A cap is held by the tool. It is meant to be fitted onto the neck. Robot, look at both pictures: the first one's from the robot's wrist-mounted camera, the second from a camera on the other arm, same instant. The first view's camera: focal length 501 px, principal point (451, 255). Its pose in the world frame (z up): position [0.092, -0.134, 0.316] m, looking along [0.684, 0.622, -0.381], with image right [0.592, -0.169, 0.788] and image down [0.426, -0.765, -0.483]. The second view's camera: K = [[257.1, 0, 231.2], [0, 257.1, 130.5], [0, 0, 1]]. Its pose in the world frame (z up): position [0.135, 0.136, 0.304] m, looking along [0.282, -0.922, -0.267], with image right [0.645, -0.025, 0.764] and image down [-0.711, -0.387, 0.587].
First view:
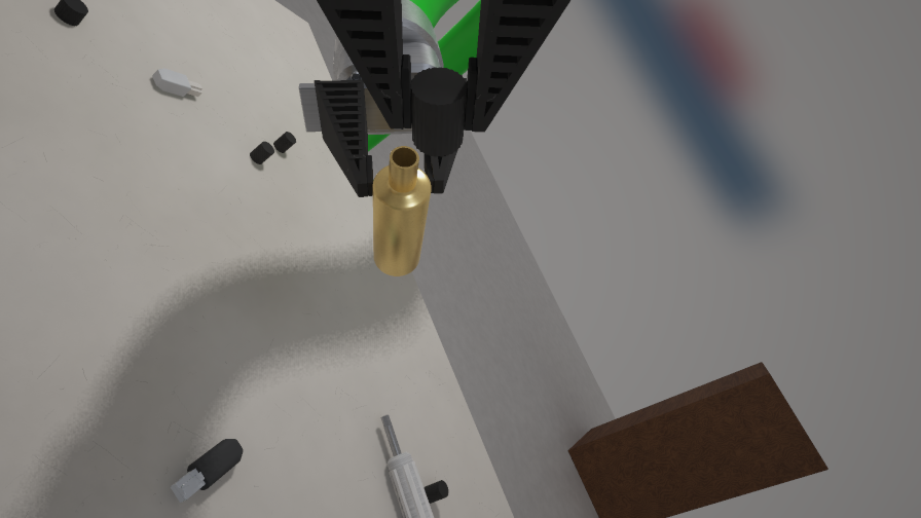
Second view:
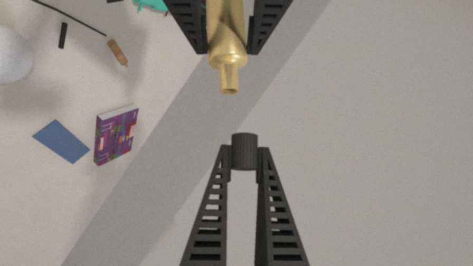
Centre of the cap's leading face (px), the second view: (244, 135)

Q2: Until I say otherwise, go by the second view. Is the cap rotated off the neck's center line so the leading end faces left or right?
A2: Right

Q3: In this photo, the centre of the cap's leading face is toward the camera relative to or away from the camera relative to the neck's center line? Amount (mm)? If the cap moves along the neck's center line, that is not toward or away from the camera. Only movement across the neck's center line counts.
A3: Away, 12.1 mm
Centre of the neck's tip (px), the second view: (229, 91)
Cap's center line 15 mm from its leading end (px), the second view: (244, 160)
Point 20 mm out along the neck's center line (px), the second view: (230, 125)
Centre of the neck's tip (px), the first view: (404, 157)
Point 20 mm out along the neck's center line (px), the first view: (407, 118)
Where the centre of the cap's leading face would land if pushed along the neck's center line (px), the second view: (242, 97)

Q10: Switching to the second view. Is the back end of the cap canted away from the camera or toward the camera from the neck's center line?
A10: Toward

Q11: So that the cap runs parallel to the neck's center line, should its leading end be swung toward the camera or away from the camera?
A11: Toward
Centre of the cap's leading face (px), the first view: (437, 138)
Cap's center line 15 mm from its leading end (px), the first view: (438, 99)
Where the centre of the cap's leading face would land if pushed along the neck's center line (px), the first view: (430, 183)
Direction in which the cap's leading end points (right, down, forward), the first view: [-0.04, 0.53, 0.85]

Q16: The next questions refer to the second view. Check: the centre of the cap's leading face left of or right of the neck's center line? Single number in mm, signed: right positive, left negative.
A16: 7.7

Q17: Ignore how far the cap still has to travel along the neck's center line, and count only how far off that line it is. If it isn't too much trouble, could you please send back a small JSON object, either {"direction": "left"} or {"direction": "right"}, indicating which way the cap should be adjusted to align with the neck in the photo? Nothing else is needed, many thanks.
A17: {"direction": "left"}
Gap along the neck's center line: 24.2 mm

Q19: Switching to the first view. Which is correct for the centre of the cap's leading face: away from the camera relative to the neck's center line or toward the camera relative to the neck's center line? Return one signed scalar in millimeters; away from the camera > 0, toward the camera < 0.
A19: -10.1

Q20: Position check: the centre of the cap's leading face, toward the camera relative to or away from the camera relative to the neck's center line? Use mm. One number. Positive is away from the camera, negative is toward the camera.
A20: -10.1
